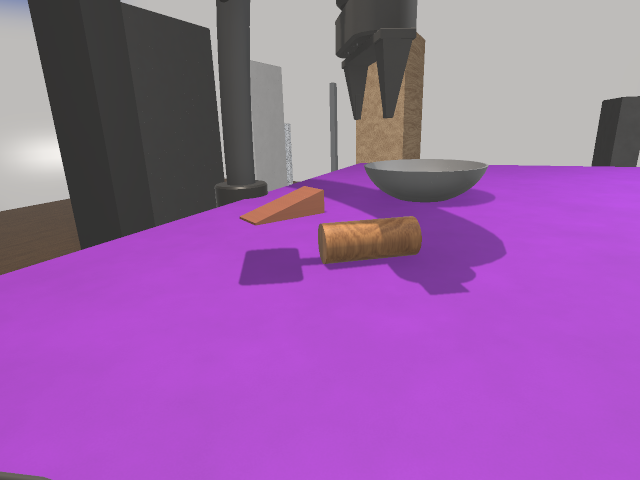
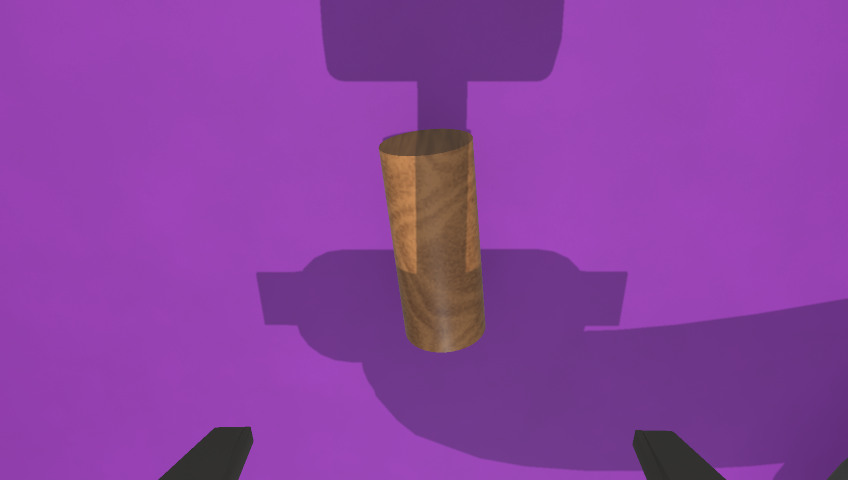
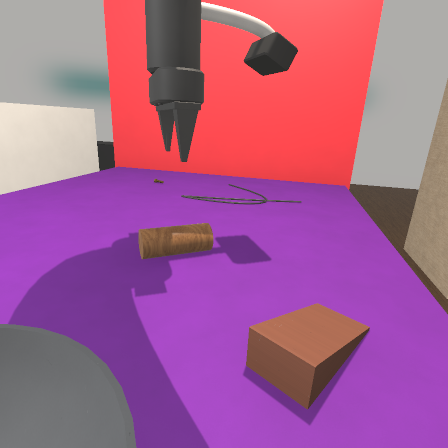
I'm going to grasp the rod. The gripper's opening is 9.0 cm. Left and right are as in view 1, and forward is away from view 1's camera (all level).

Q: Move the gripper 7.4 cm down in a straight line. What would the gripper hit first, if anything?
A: Nothing
